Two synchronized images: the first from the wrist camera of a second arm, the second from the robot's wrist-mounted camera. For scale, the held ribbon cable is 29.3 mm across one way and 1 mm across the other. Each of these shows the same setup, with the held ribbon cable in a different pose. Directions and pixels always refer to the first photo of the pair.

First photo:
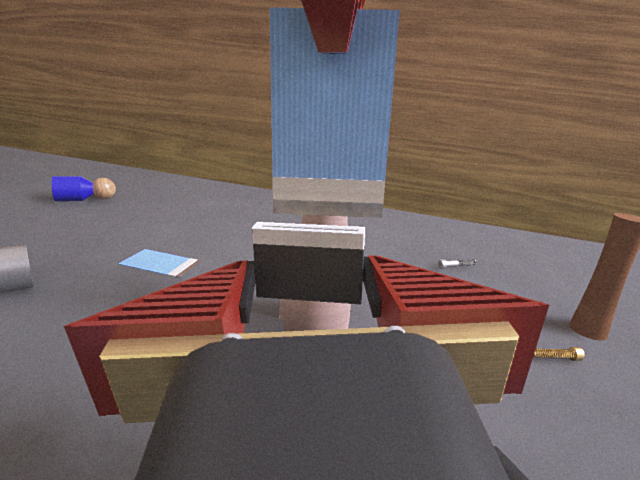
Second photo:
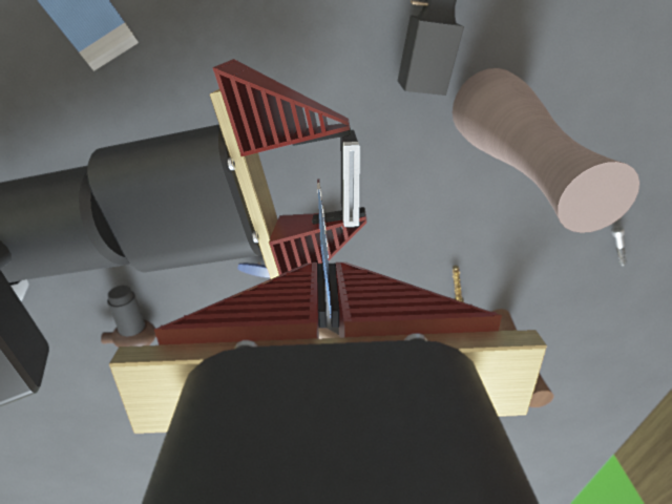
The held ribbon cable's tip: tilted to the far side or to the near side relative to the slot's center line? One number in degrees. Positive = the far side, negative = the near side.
-0.1

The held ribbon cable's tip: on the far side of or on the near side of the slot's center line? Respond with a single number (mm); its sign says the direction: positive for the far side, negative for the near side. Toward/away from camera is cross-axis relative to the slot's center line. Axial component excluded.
-13.0

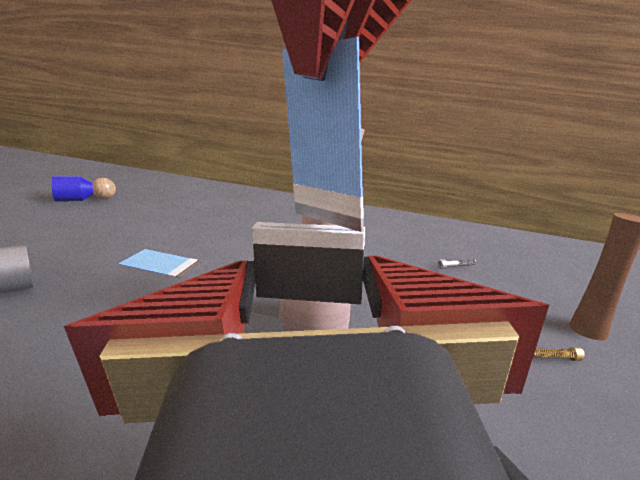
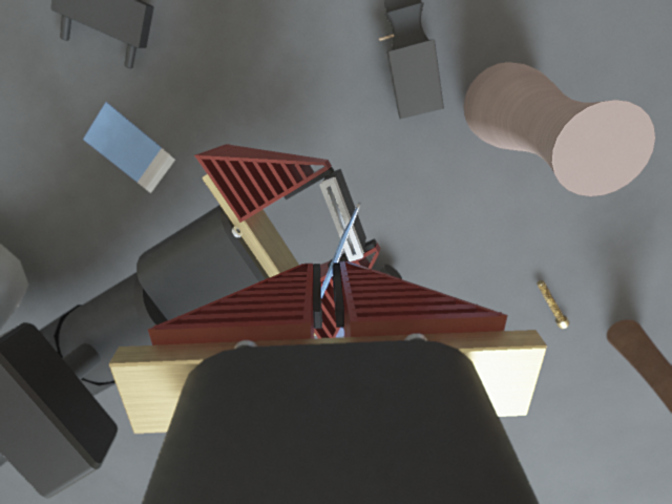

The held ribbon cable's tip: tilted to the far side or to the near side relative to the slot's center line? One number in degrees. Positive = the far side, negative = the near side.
-0.5

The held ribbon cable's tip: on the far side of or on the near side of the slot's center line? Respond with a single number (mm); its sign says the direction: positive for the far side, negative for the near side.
-0.4

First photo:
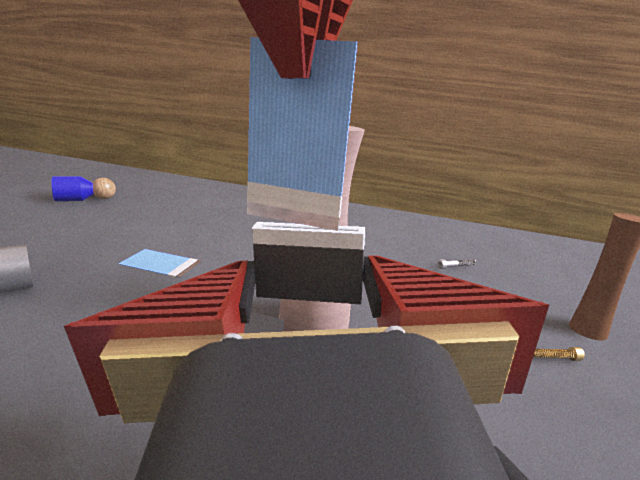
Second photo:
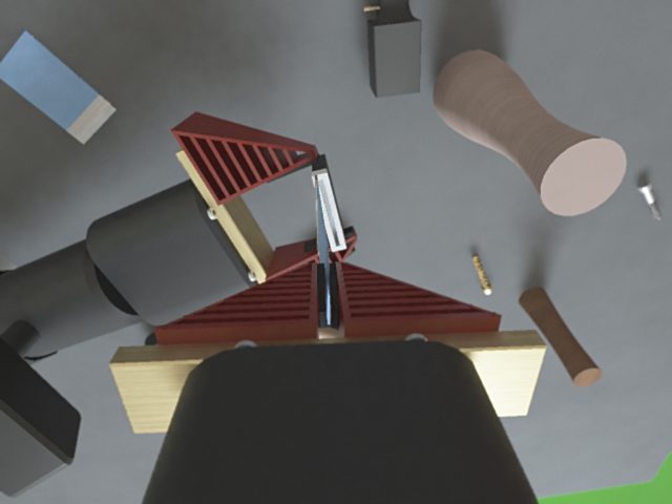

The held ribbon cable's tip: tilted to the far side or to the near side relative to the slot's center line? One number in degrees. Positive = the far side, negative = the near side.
-1.4

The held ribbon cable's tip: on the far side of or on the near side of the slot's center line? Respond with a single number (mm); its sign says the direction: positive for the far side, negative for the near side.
-3.3

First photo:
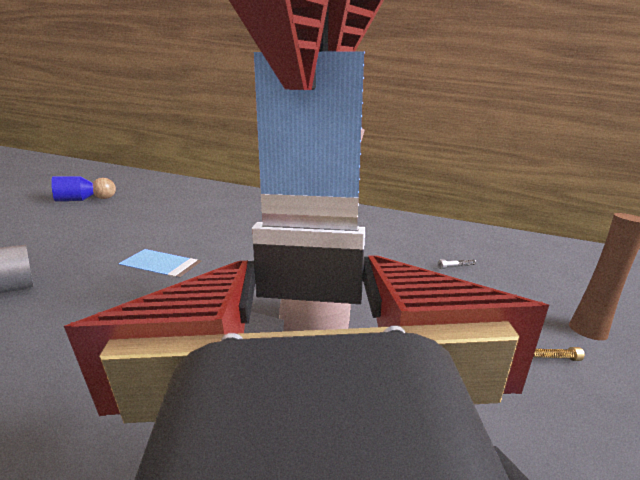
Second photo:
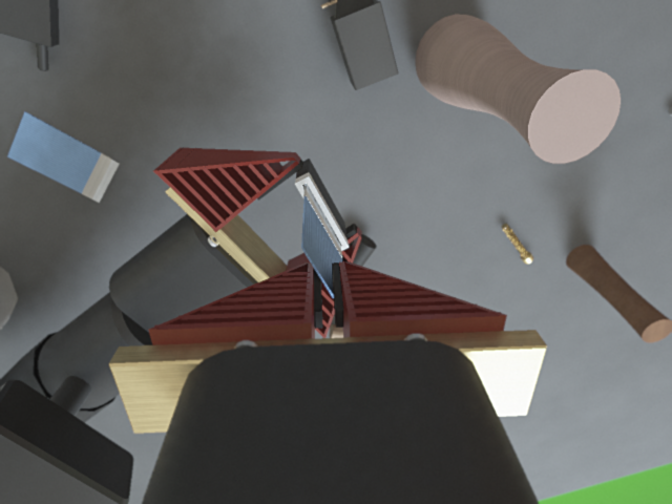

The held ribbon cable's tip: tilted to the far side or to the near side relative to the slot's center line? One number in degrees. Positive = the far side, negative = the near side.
0.1

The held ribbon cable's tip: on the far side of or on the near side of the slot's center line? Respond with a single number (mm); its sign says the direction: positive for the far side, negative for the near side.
0.0

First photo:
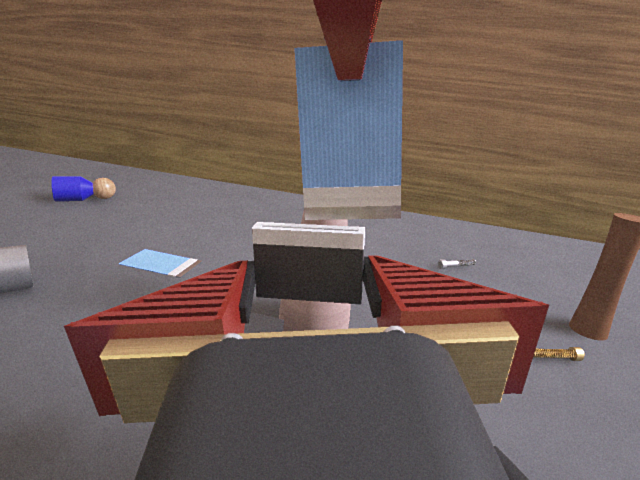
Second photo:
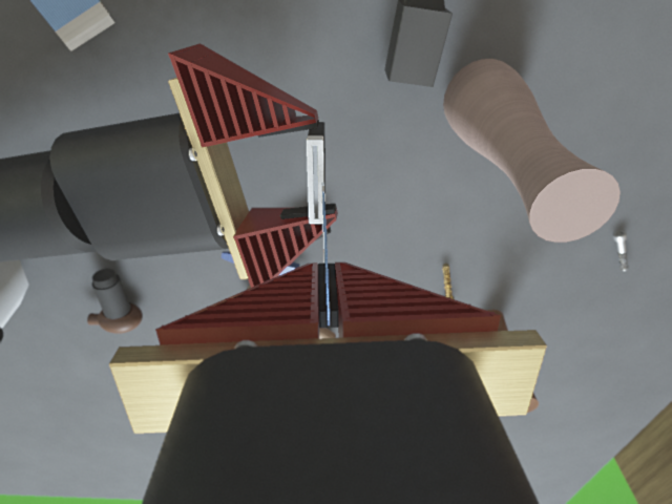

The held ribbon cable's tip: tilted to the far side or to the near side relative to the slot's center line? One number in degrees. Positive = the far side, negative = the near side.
-3.4

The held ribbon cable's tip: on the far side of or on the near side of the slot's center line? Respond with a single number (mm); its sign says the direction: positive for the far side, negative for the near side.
1.6
